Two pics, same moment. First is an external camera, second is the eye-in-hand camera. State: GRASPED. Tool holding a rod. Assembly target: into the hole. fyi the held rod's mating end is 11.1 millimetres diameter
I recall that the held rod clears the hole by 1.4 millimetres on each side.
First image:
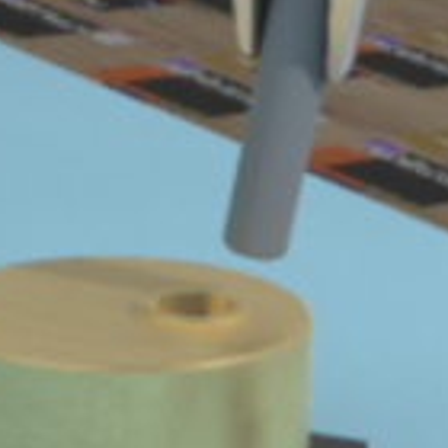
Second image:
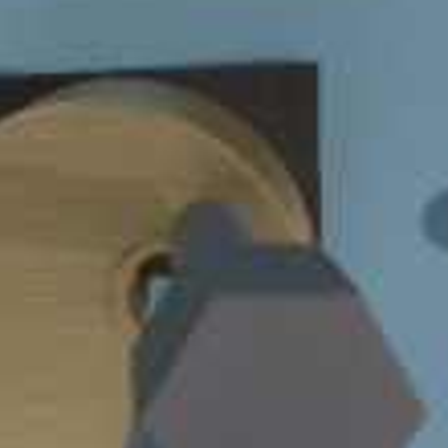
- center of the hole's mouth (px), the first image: (193, 304)
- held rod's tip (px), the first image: (253, 250)
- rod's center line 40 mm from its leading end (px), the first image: (303, 16)
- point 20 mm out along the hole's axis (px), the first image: (196, 185)
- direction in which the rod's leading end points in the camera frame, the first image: [-0.20, 0.90, 0.39]
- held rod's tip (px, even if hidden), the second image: (208, 237)
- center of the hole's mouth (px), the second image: (173, 297)
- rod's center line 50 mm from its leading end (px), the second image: (252, 345)
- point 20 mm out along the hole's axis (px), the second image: (154, 344)
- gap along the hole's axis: 0.0072 m
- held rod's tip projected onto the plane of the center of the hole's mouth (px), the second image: (212, 224)
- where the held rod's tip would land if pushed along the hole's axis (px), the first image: (252, 292)
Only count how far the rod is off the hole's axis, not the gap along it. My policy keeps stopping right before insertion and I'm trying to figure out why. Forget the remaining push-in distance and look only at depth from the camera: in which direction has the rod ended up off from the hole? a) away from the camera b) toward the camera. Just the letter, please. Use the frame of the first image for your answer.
a
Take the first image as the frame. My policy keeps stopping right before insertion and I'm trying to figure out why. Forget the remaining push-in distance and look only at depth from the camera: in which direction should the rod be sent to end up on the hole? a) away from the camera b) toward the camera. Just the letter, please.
b
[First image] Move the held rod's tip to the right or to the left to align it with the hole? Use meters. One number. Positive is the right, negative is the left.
-0.0097
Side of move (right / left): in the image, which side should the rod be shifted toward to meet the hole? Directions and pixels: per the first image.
Left
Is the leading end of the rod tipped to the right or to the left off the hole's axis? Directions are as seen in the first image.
left
